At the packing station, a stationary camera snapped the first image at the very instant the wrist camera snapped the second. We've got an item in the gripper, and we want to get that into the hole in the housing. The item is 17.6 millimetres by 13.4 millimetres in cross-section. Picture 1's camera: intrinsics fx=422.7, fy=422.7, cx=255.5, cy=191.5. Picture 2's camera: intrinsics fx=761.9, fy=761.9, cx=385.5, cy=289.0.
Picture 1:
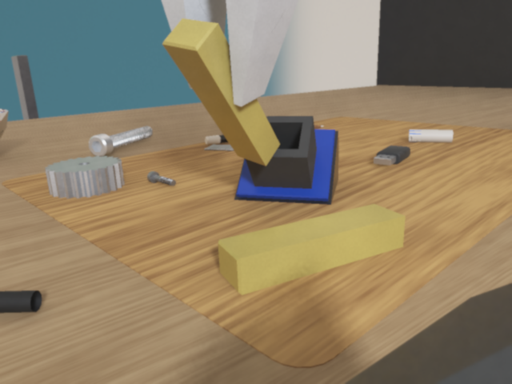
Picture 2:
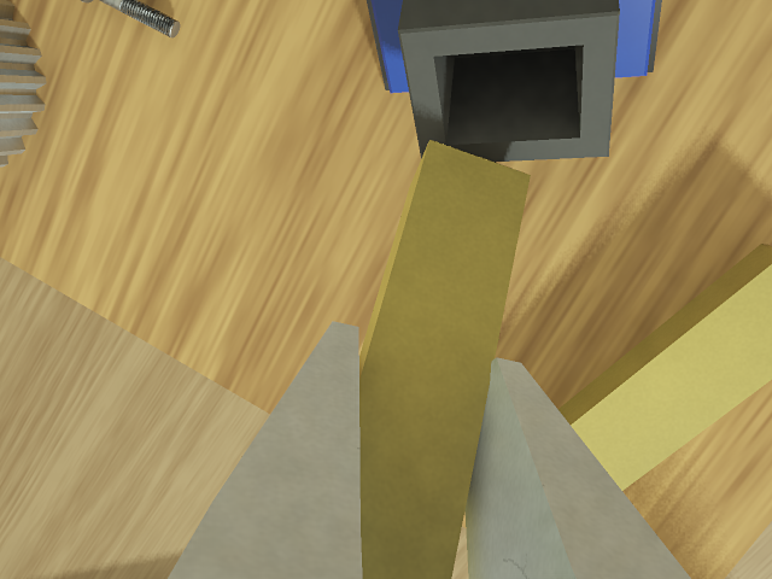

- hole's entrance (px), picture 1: (279, 135)
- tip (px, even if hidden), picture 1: (259, 151)
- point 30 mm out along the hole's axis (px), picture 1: (269, 91)
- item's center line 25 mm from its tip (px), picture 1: (240, 119)
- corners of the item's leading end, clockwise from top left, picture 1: (252, 138), (278, 146), (266, 165), (240, 156)
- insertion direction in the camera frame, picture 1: [0.19, 0.56, 0.81]
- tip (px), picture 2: (468, 177)
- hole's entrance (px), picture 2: (509, 98)
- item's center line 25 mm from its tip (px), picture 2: (438, 299)
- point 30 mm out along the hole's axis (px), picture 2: (506, 242)
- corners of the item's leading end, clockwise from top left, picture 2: (434, 140), (524, 172), (500, 211), (416, 181)
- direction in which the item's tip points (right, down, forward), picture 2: [0.24, -0.83, 0.50]
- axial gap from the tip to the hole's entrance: 3 mm
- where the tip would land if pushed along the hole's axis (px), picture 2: (469, 163)
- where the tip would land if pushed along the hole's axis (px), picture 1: (260, 155)
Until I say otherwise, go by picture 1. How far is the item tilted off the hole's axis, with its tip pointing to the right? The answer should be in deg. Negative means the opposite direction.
10
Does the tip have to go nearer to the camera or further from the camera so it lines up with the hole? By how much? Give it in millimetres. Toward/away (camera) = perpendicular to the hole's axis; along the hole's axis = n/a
10 mm further
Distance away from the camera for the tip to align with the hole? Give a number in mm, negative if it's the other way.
10
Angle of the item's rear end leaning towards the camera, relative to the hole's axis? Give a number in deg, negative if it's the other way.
1
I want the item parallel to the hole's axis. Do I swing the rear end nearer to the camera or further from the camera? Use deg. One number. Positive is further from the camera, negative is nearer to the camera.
1
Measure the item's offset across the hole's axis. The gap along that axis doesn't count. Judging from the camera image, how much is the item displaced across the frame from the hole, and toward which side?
12 mm toward the left
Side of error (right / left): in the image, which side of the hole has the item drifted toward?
Left
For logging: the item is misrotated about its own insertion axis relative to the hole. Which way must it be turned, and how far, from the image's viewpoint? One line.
counterclockwise 24 degrees
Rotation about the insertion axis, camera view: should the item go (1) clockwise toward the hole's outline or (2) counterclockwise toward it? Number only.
2
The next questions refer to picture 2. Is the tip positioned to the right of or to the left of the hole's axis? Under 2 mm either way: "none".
left
